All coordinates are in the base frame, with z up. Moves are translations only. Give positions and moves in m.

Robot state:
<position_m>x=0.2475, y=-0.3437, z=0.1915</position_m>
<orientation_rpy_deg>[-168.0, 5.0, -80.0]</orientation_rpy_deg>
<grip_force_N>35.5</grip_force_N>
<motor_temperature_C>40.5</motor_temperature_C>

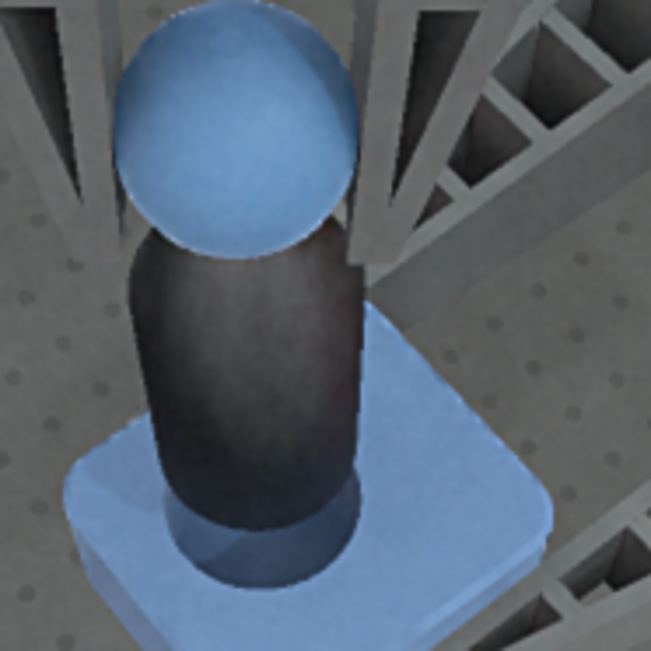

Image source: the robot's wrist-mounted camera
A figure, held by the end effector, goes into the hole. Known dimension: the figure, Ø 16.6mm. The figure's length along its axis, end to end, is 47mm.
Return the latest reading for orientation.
[-168.0, 5.0, -80.0]
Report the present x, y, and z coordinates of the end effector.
x=0.2475, y=-0.3437, z=0.1915
